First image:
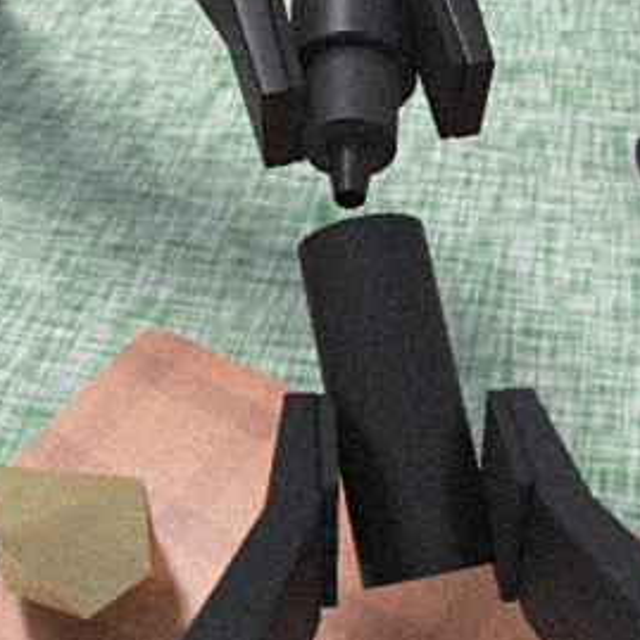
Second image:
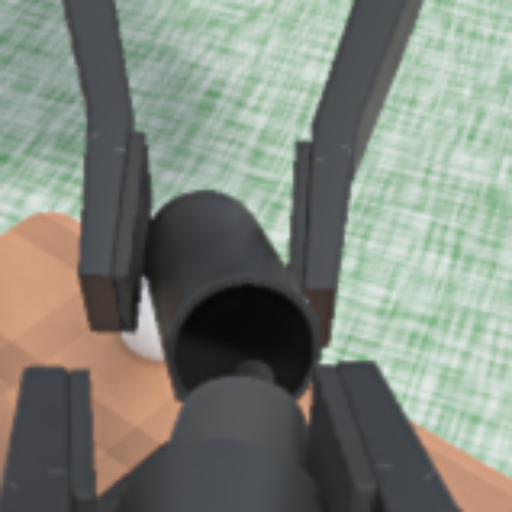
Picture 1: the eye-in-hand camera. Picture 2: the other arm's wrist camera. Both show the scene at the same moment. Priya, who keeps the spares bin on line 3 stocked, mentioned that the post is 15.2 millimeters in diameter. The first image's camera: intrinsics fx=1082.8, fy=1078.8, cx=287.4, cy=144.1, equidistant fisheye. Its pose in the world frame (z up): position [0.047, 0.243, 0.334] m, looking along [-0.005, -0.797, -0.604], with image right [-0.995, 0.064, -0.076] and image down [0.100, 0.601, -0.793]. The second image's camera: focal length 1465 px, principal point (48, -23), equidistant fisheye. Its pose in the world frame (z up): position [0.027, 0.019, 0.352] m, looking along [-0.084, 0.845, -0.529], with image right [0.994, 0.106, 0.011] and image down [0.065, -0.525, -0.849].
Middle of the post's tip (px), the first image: (349, 199)
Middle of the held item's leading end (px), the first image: (359, 236)
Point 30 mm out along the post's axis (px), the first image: (346, 386)
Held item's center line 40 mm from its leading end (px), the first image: (419, 522)
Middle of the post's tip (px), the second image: (252, 377)
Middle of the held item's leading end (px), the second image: (244, 351)
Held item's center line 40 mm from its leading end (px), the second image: (208, 263)
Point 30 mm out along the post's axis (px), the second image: (278, 239)
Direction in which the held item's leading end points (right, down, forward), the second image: [0.00, 0.06, -1.00]
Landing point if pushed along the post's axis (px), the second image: (238, 382)
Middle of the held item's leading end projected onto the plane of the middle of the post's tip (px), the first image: (360, 203)
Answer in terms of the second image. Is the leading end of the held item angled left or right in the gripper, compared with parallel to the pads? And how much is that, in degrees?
Right, 10°
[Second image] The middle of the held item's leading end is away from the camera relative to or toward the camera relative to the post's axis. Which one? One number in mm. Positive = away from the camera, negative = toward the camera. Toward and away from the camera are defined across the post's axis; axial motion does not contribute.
1
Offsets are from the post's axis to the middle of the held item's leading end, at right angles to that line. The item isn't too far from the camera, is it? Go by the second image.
Yes, it is.
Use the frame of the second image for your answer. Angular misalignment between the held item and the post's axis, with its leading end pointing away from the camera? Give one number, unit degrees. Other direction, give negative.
-19
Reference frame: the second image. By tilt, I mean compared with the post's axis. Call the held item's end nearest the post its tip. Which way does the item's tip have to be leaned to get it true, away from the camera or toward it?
Away
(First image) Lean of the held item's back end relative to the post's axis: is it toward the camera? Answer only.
No
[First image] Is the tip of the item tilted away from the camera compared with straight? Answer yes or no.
no
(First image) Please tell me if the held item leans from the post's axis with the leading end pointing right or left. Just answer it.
Left
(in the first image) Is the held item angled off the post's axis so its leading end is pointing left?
Yes
